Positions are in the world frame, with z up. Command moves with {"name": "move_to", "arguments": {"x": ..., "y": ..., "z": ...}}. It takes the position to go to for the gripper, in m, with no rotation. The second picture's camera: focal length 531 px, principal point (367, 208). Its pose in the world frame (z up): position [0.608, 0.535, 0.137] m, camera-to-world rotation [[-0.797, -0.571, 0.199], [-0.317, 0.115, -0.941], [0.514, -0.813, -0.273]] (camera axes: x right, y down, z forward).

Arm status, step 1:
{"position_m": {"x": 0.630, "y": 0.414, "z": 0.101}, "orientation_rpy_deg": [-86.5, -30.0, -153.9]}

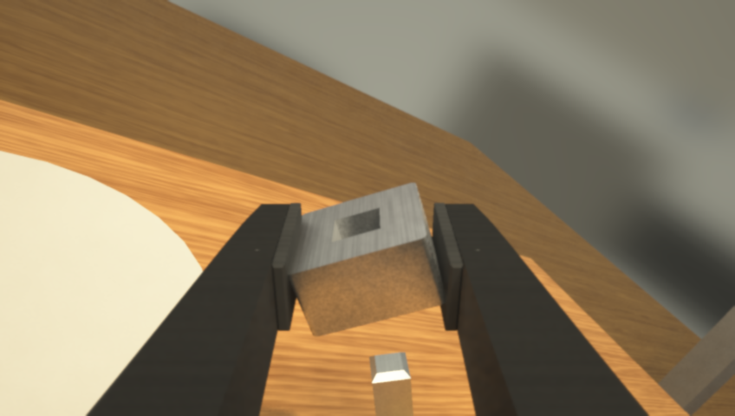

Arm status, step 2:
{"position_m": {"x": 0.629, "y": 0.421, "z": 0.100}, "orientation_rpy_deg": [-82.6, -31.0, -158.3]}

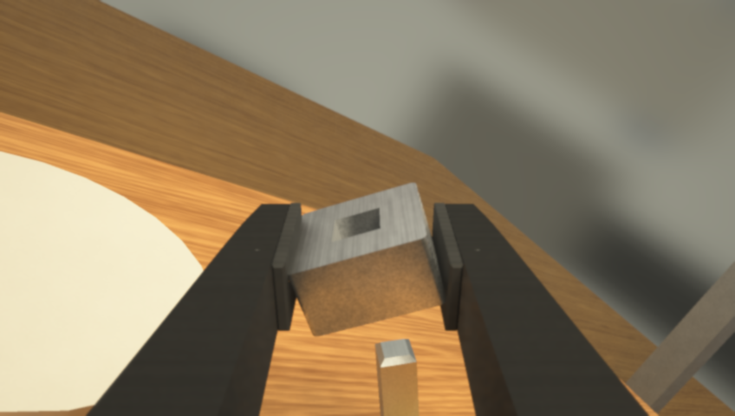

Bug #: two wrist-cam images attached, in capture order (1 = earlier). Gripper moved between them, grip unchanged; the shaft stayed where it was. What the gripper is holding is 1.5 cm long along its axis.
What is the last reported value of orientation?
[-82.6, -31.0, -158.3]
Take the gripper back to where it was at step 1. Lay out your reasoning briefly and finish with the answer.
Now at {"x": 0.629, "y": 0.421, "z": 0.100}
Move by {"x": 0.001, "y": -0.007, "z": 0.001}
x: 0.629 + 0.001 = 0.630
y: 0.421 - 0.007 = 0.414
z: 0.100 + 0.001 = 0.101
=> {"name": "move_to", "arguments": {"x": 0.630, "y": 0.414, "z": 0.101}}
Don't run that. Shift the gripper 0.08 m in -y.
{"name": "move_to", "arguments": {"x": 0.629, "y": 0.341, "z": 0.100}}
